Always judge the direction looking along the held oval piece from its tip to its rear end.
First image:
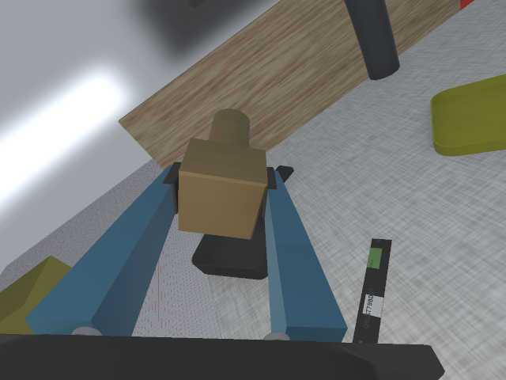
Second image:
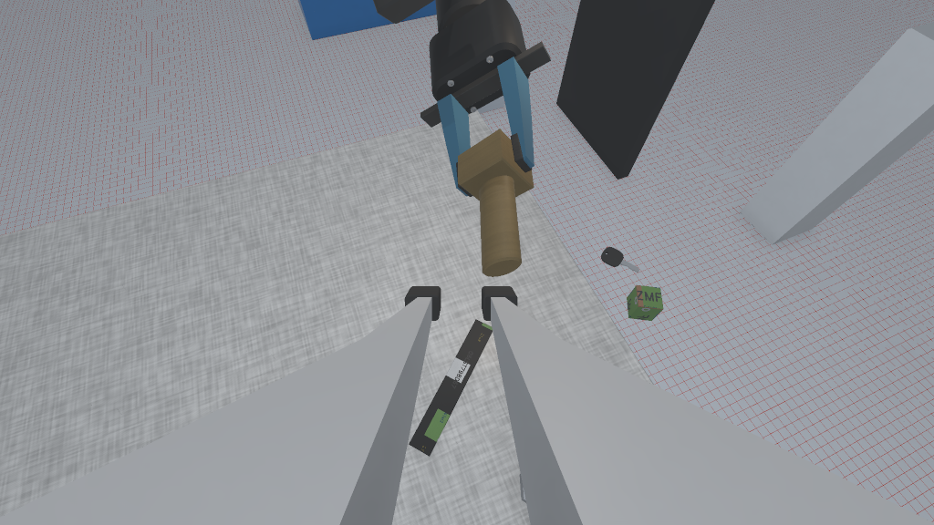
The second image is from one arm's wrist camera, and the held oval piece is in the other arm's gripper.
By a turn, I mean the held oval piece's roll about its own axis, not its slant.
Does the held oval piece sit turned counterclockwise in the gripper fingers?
yes
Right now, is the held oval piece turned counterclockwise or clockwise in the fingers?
counterclockwise
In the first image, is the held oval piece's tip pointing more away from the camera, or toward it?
away
